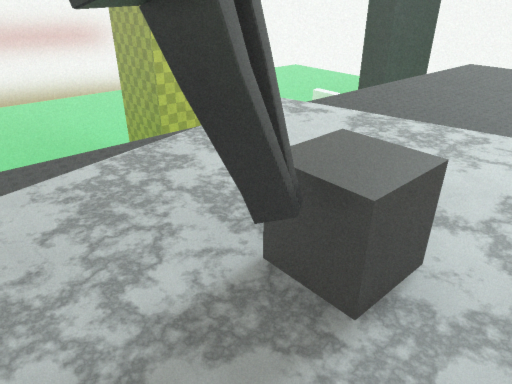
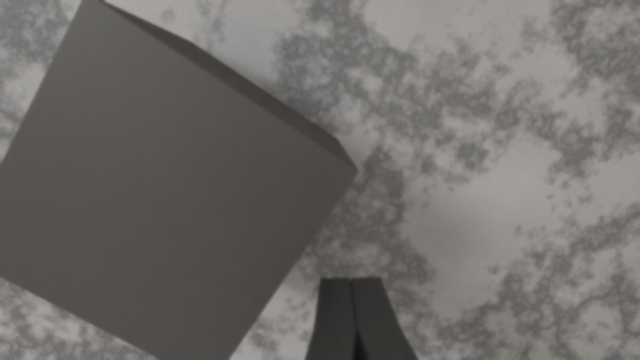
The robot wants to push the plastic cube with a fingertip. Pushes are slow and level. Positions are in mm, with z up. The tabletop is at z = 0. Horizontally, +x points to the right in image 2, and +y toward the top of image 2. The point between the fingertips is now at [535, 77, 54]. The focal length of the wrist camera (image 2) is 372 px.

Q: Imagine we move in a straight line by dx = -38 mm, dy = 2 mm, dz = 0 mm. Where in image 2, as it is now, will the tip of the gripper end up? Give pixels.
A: [207, 297]

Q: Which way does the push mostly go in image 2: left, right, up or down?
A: left

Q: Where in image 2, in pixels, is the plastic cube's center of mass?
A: [198, 180]

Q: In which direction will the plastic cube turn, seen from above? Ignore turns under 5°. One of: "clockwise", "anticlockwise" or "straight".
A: clockwise
